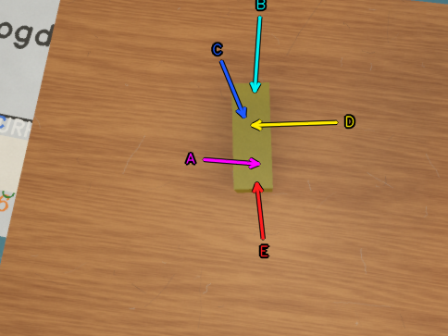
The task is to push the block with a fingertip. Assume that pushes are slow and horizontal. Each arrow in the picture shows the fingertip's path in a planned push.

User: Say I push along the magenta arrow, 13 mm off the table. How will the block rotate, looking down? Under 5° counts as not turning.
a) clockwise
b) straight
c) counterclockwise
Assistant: c
